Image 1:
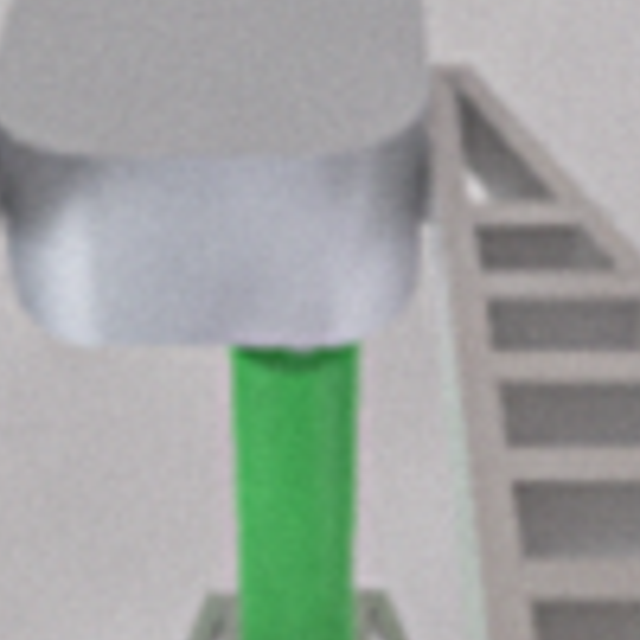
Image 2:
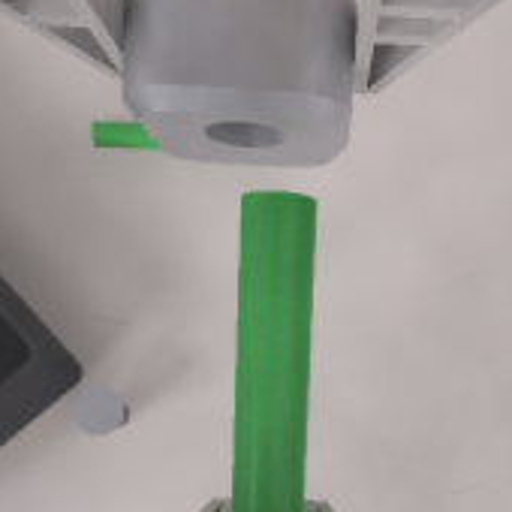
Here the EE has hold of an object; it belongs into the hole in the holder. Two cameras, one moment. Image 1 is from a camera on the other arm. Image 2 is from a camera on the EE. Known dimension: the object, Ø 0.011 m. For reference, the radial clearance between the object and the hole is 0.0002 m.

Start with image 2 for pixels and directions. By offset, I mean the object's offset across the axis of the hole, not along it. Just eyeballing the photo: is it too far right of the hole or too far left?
It's too far right.
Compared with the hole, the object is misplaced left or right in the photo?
Right
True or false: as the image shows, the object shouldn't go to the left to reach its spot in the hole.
False
